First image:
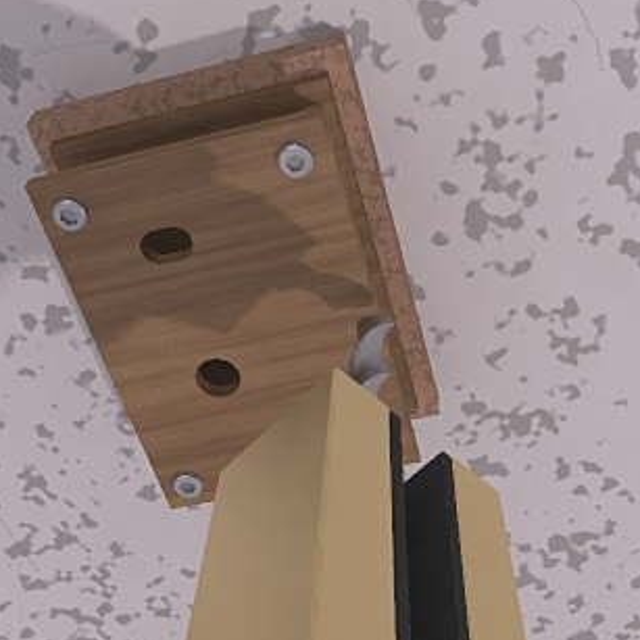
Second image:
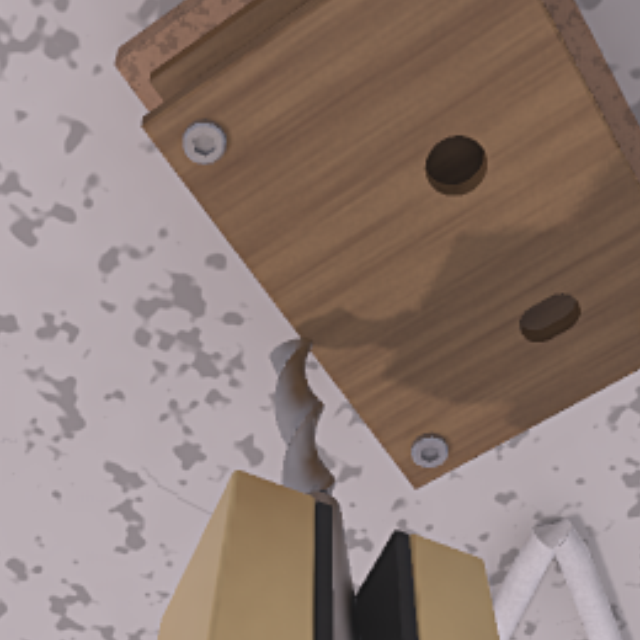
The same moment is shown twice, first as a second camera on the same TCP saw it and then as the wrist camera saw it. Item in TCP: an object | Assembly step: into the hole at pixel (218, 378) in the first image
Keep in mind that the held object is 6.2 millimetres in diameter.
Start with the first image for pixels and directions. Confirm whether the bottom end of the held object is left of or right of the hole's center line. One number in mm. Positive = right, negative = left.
24.2

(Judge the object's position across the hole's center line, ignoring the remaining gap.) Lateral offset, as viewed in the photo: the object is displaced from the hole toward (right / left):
Right

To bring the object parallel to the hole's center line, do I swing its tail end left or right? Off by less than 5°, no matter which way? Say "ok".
ok

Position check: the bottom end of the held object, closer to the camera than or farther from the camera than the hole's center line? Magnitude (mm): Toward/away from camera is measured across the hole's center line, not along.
18.0 mm closer

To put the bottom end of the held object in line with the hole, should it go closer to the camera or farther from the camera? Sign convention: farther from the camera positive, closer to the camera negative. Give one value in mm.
18.0
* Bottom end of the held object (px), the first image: x=375, y=323
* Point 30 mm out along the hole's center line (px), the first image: x=193, y=487
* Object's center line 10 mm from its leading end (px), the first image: x=371, y=354
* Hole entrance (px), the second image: x=456, y=166
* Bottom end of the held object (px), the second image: x=291, y=349
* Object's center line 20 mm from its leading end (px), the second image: x=303, y=436
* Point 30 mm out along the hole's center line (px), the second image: x=486, y=278
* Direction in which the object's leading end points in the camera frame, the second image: [-0.08, -0.65, 0.76]
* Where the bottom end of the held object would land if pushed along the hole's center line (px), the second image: x=291, y=328
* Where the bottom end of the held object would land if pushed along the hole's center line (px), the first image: x=376, y=306

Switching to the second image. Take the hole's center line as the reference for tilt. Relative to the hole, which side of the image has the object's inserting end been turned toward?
Left

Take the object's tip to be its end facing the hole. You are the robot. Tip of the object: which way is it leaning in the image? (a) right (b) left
b

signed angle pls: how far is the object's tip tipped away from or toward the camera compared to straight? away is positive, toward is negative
-2°

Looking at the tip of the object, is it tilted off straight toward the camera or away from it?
Toward
